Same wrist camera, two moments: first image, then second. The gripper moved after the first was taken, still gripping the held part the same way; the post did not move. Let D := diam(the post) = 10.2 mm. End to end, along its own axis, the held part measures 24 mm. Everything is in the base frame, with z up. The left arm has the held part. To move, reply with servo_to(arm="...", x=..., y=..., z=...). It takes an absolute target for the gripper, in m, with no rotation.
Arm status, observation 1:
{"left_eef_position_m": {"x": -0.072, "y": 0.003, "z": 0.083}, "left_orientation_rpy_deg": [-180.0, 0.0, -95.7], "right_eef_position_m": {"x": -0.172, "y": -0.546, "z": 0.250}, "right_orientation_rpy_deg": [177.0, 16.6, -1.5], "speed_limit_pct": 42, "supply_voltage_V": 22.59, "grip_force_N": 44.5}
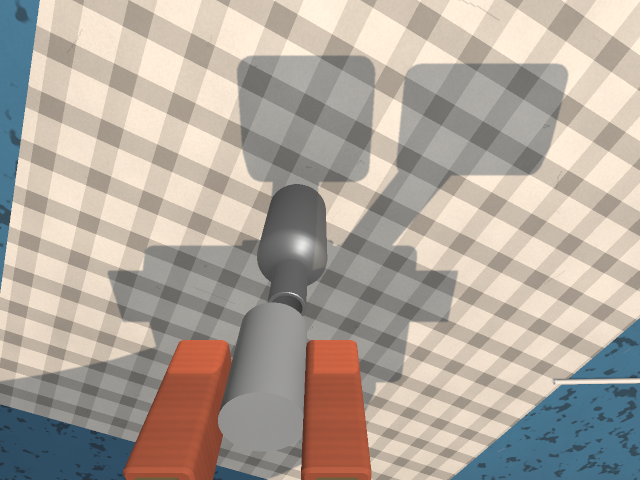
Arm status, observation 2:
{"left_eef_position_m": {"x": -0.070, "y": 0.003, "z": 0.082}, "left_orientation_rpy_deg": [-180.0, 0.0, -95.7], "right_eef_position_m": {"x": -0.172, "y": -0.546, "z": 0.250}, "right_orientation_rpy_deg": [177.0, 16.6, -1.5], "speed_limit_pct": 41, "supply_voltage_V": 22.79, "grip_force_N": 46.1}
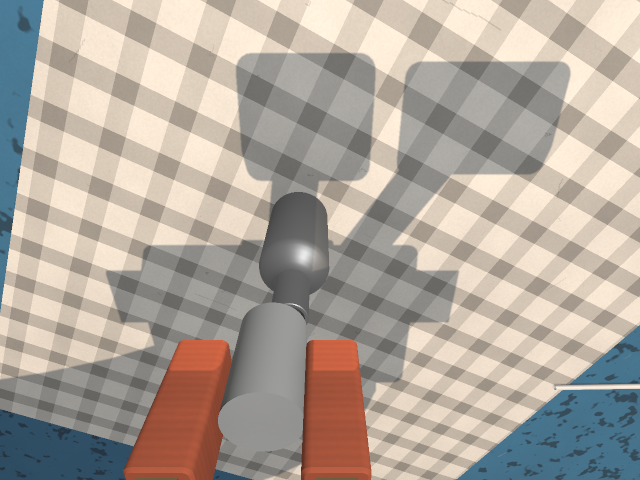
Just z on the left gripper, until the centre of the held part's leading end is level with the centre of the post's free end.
servo_to(arm="left", x=-0.070, y=0.003, z=0.070)
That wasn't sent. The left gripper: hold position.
servo_to(arm="left", x=-0.070, y=0.003, z=0.082)
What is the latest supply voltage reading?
22.79 V
